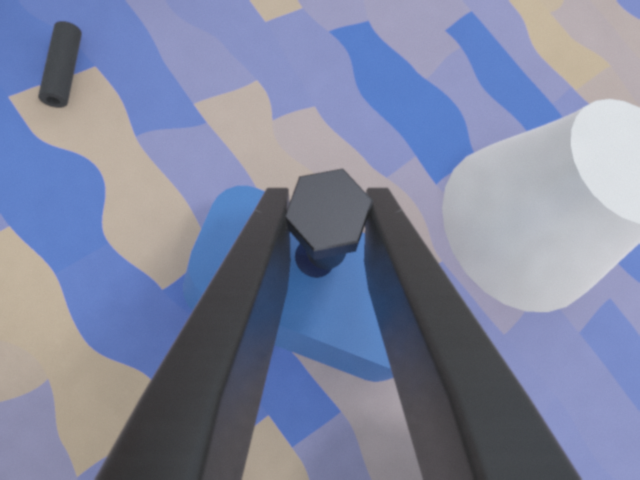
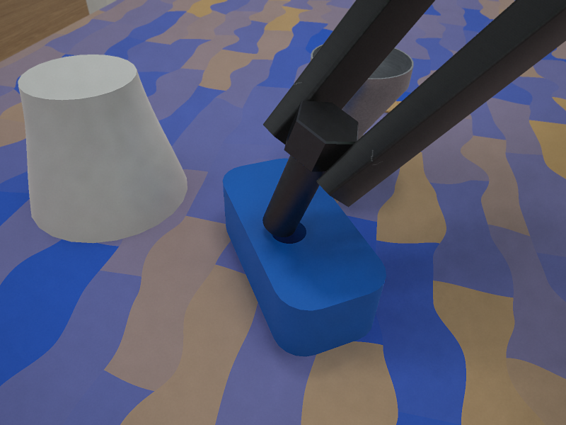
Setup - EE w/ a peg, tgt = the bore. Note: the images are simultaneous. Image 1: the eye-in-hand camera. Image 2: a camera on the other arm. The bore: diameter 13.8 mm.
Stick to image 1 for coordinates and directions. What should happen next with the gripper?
Tilt the peg's top 16° right and 8° up in the image, pivoting on its bottom. Shift the peg 3.3 mm left and 2.3 mm down in the image. Then slide it straight in.
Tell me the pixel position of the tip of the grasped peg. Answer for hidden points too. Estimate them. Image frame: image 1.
(326,249)
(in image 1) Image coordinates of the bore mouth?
(314,257)
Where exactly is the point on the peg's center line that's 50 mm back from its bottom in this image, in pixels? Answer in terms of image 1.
(328,209)
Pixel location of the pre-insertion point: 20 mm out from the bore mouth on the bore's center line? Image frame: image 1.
(332,237)
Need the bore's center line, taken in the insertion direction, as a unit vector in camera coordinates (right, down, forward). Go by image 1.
[-0.28, 0.33, 0.90]
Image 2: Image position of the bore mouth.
(288,231)
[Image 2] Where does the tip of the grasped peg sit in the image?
(278,224)
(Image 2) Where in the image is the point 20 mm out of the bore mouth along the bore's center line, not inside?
(290,190)
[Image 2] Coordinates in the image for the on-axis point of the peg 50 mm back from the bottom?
(328,123)
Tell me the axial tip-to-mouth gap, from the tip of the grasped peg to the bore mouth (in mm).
2.2 mm
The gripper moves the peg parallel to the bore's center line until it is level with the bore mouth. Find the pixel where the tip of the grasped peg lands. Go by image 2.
(278,229)
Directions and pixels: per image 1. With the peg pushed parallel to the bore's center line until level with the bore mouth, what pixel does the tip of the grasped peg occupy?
(324,252)
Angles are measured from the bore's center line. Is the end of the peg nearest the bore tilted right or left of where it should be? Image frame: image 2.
left
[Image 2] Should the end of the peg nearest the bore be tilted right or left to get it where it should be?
right
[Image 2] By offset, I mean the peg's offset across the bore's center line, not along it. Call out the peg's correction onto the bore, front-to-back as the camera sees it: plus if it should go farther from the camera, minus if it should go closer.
-0.9 mm
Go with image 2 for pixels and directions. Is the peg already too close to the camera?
No
